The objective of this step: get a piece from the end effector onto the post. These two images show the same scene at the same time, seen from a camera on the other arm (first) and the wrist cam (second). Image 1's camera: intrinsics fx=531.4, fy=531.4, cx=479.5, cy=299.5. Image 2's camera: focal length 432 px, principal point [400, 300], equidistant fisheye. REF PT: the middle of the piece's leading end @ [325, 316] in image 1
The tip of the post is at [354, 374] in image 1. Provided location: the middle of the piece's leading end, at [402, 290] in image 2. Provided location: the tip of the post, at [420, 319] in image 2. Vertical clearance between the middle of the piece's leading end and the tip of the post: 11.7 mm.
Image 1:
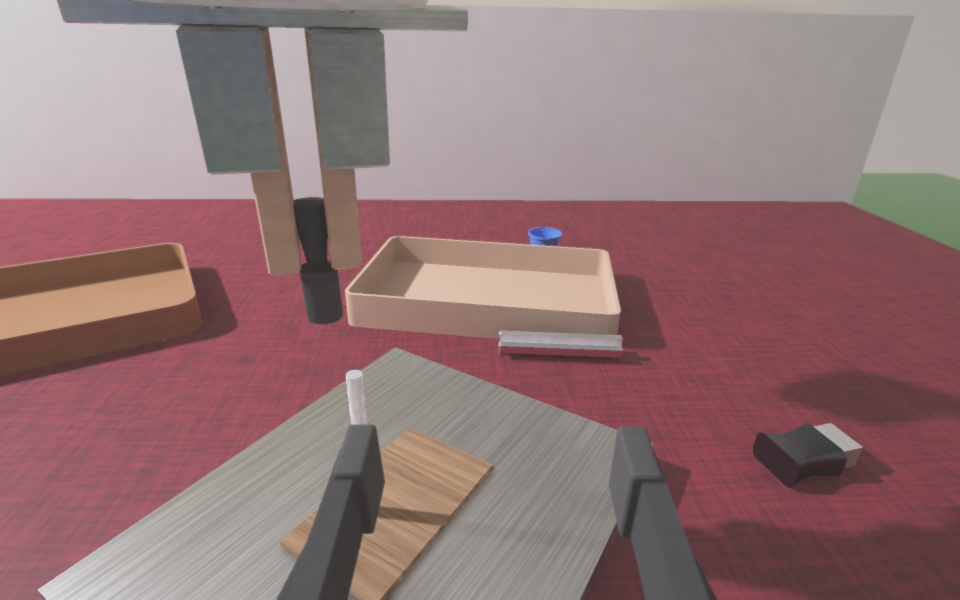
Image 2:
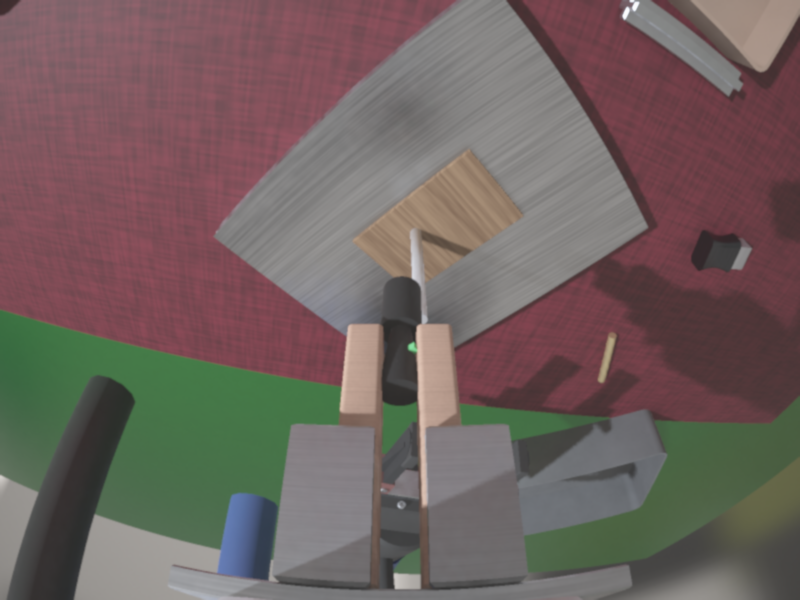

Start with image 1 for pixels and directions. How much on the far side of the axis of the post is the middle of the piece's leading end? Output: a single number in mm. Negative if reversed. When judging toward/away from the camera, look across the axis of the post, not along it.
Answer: +25.7
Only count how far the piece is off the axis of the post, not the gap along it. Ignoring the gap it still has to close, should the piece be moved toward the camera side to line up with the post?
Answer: Yes
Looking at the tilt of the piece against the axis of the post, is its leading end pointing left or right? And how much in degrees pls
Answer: 1 deg right
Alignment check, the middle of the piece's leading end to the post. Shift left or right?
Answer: right
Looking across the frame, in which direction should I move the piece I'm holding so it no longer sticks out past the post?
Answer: To the right.
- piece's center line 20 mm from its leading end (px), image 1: [318, 269]
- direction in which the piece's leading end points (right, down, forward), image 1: [0.00, 0.89, 0.45]
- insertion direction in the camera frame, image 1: [-0.02, 0.89, 0.45]
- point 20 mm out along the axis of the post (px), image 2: [422, 355]
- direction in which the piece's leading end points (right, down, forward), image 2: [0.02, -0.66, 0.75]
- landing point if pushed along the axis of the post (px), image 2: [402, 271]
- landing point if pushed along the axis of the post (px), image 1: [328, 341]
